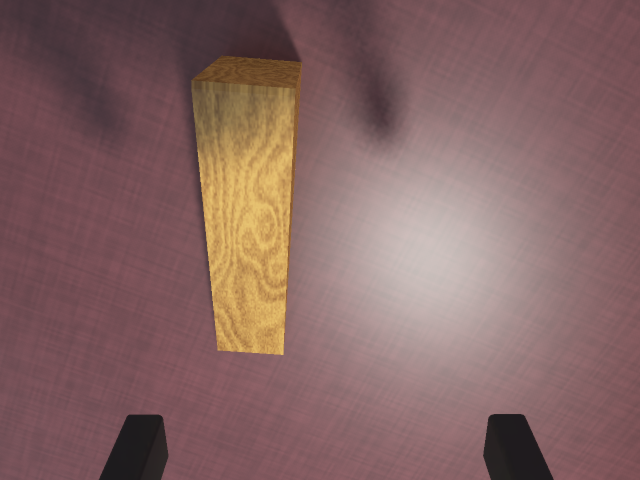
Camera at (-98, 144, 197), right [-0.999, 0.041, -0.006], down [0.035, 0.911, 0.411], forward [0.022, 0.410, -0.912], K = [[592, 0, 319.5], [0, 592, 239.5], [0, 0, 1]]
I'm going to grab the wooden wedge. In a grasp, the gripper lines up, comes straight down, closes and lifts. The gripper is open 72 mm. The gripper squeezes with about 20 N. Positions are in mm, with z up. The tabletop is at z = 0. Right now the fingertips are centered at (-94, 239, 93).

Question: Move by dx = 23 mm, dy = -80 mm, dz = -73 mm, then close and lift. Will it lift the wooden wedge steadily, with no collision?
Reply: No

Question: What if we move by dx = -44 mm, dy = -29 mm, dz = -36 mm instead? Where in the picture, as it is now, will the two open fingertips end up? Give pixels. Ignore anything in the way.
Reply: (352, 245) and (630, 244)
